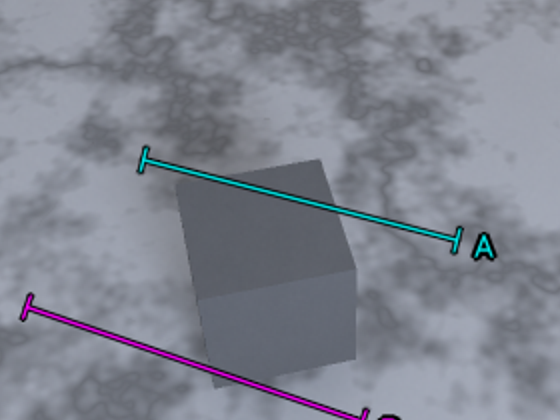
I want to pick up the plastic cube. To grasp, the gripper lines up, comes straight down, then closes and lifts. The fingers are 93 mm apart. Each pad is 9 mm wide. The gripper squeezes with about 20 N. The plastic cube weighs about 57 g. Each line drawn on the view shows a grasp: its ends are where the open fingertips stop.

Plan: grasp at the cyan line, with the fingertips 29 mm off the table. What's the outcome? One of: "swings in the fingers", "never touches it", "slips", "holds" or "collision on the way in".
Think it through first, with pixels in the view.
Open fingertips: (143, 159) and (457, 240)
Way in: clear.
The fingers overlap it by 11 mm from their tips.
They meet a corner or a slope.
That's too steep for friction to hold.
Answer: slips
